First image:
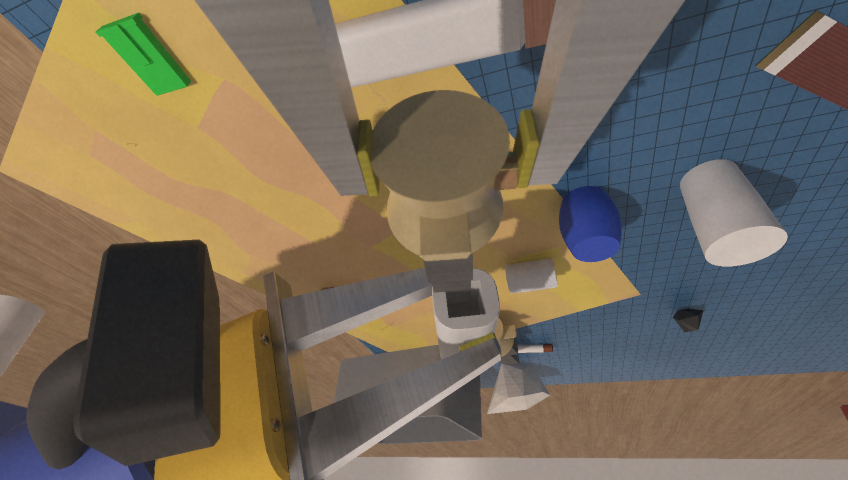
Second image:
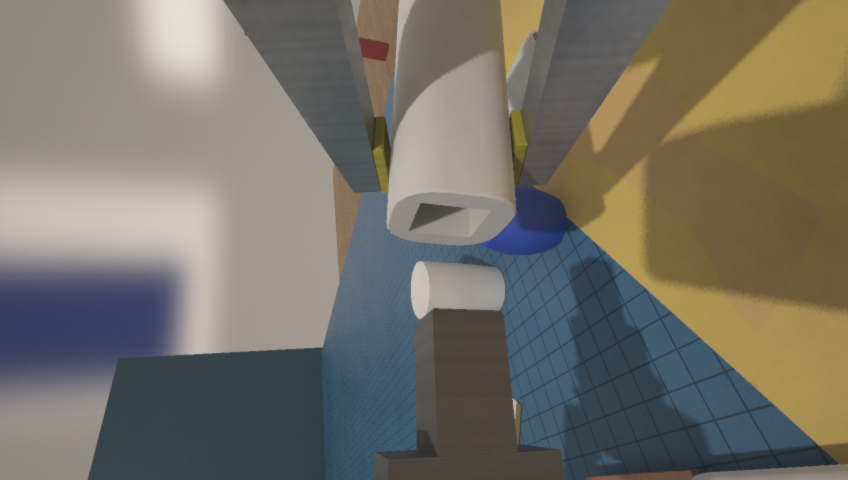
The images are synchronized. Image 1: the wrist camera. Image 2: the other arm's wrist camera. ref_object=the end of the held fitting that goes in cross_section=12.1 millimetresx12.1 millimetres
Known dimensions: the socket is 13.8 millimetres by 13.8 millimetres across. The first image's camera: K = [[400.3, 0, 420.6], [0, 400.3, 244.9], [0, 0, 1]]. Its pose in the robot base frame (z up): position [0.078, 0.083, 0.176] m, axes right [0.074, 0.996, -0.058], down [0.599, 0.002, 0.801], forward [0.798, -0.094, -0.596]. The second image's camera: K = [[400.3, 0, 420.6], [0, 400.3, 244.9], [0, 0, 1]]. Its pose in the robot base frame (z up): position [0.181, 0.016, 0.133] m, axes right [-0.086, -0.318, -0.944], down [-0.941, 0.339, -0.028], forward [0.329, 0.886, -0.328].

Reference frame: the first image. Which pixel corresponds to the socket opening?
[464, 298]
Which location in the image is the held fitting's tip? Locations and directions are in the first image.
[451, 275]
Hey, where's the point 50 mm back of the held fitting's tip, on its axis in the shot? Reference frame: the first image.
[440, 172]
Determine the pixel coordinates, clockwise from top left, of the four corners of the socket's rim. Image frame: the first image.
[444, 284], [480, 280], [485, 314], [448, 318]
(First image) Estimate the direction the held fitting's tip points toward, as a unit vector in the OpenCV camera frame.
[0.11, 0.54, 0.84]
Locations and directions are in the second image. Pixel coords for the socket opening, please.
[447, 221]
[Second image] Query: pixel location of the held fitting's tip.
[456, 316]
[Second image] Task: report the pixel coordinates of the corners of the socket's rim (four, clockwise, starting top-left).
[420, 202], [491, 210], [469, 237], [408, 231]
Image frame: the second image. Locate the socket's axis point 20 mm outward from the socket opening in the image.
[447, 320]
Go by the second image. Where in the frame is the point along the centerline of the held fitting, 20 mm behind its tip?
[463, 445]
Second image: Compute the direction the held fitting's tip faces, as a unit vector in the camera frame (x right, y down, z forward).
[-0.03, -0.92, 0.38]
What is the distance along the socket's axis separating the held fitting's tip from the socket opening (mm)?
20.3 mm
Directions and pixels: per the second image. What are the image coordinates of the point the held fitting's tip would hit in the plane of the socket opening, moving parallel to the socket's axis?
[454, 211]
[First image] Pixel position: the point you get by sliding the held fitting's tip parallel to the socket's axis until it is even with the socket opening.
[452, 299]
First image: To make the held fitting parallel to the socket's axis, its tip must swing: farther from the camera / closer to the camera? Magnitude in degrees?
Farther, 2 degrees
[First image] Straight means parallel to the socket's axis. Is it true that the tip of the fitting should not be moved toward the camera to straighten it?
Yes
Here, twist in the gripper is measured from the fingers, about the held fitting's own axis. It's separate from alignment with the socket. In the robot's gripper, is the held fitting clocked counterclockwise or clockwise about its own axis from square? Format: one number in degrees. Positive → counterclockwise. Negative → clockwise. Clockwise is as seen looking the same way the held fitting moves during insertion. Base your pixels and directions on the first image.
0
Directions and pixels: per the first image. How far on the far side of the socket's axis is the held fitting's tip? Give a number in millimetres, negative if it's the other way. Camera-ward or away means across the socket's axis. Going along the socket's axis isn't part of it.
-0.3
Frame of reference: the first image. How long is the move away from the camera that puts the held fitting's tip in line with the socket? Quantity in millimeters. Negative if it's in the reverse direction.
0.3
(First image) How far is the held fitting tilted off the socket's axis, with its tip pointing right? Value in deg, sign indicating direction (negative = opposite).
2
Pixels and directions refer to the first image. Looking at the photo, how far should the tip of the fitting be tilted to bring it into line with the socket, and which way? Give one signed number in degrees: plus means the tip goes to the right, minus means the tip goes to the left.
-2°
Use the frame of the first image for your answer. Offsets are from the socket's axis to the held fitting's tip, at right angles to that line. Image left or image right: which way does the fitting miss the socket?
Image left
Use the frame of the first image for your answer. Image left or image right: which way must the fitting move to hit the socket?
Image right
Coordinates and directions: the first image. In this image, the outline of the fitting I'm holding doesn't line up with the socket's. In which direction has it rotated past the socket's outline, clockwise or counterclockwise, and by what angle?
Clockwise, 3°.
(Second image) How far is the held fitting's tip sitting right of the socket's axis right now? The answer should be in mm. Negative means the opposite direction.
1.5
